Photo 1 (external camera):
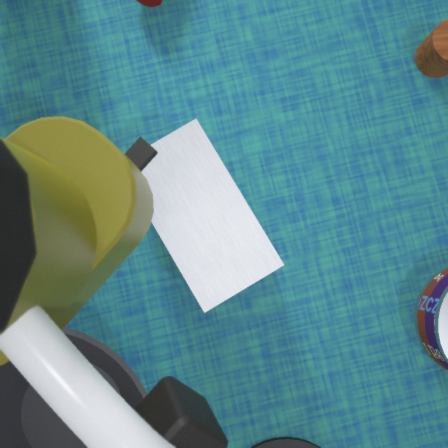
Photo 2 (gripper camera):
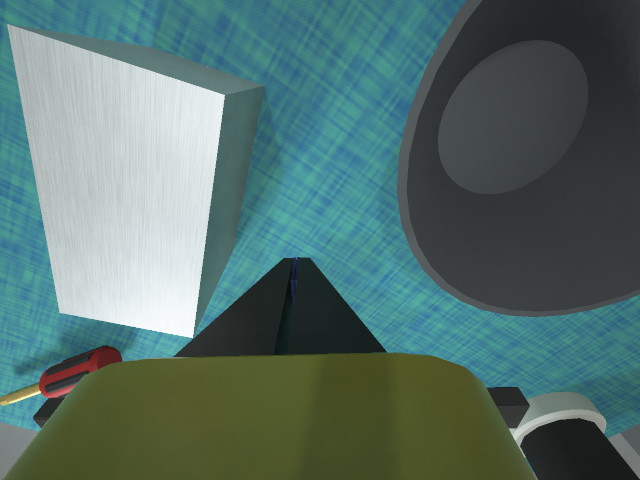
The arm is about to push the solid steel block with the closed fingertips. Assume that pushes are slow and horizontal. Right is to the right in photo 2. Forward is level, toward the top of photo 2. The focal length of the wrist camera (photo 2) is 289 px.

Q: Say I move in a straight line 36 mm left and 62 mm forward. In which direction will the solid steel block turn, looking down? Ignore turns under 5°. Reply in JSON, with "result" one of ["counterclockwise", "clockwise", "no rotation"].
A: {"result": "counterclockwise"}
